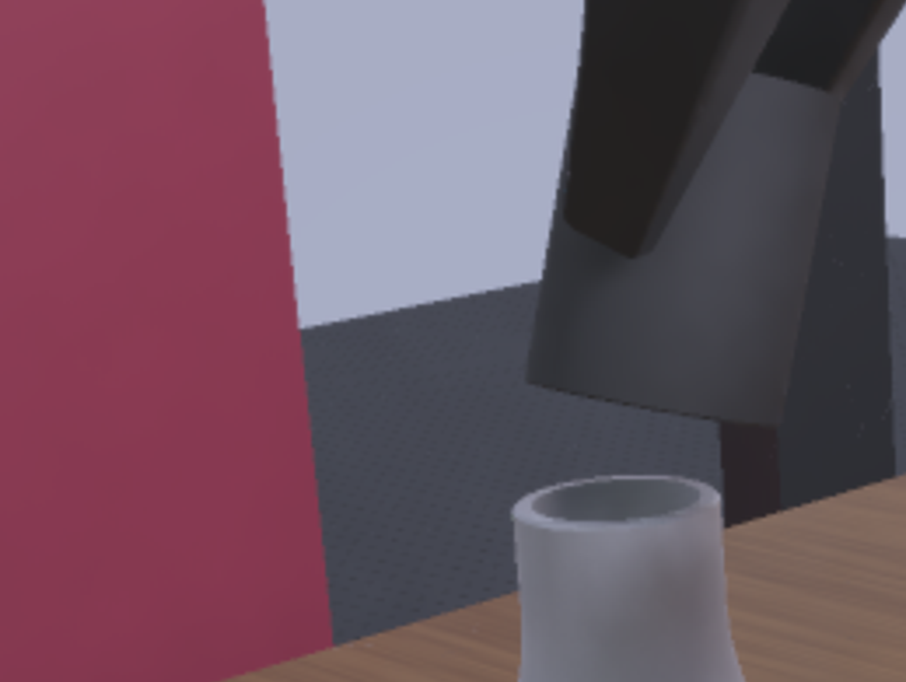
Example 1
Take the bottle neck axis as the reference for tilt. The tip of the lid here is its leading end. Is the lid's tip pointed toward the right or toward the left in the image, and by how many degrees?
Toward the left, 14°
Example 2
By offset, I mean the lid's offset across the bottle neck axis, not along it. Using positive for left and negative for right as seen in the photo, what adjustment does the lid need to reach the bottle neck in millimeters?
+4.1 mm
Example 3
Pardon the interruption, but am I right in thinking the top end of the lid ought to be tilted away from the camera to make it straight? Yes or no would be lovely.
No
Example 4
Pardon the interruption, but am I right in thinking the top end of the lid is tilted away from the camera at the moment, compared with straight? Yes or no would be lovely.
Yes
